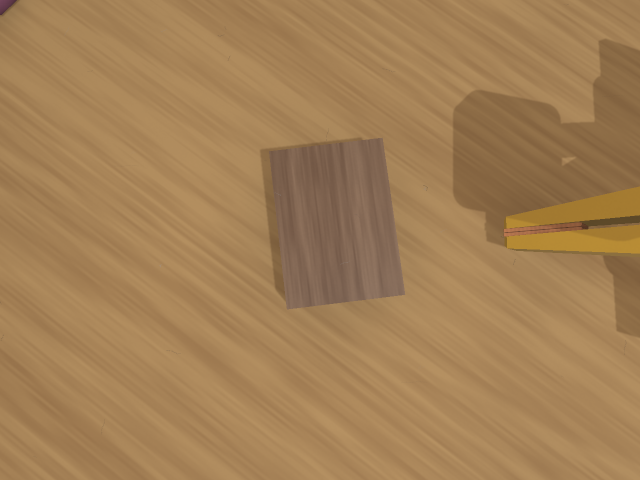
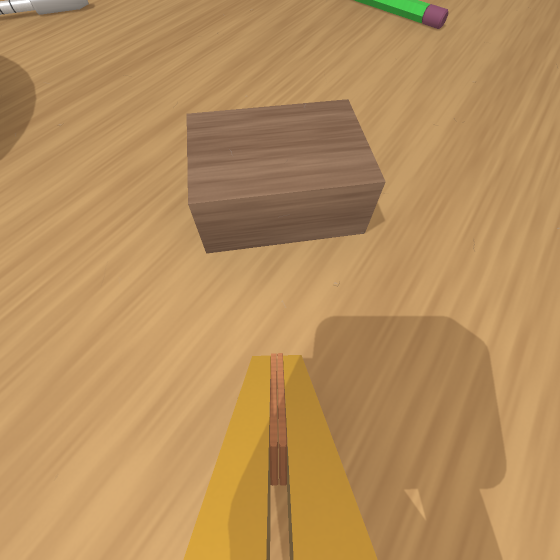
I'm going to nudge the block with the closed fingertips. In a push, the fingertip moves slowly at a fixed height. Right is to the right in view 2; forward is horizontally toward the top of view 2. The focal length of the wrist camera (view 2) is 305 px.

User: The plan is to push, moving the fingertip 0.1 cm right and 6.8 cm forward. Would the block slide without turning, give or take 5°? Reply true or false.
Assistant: true
